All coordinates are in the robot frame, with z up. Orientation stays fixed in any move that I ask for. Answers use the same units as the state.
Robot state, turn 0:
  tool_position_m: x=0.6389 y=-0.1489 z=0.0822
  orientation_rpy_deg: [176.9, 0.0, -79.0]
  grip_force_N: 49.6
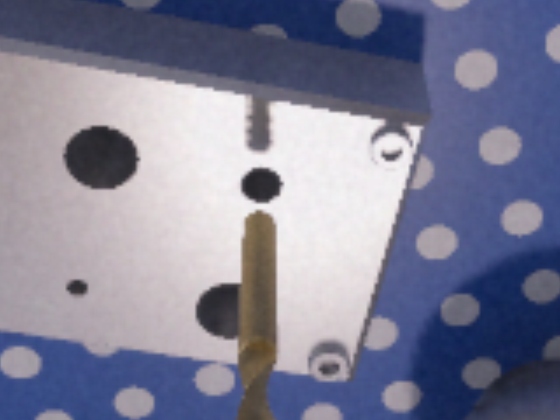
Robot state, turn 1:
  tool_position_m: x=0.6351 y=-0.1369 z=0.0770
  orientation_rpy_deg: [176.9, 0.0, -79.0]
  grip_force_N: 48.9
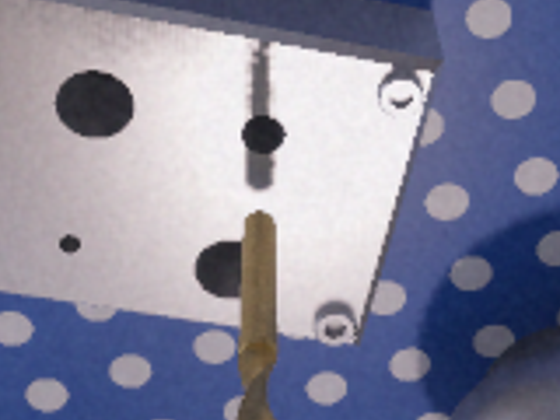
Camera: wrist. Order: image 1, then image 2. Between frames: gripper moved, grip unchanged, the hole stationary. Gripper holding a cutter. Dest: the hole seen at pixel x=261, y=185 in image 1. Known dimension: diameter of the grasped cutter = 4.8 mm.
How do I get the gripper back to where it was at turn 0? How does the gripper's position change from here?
x=0.0038 y=-0.0120 z=0.0052
